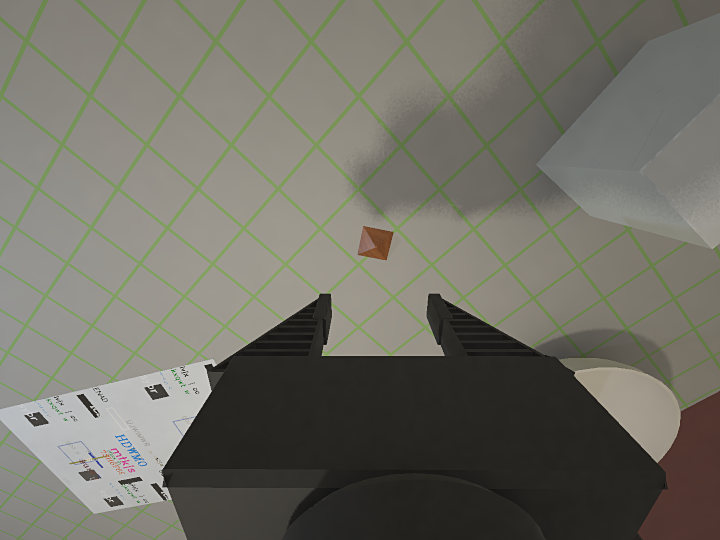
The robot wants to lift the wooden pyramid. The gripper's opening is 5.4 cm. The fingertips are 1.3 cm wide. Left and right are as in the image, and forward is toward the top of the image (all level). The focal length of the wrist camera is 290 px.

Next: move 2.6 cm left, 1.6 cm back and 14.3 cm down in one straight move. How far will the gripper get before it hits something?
About 11.4 cm

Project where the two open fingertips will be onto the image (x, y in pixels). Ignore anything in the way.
(320, 252) and (371, 252)

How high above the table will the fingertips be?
-2.6 cm

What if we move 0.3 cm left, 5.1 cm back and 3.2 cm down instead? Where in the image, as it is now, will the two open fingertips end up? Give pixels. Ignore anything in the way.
(334, 345) and (407, 345)

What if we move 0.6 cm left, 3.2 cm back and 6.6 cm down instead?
(333, 300) and (399, 300)

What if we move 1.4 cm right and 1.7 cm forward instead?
(356, 278) and (456, 278)

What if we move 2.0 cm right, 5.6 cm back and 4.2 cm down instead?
(365, 343) and (435, 343)
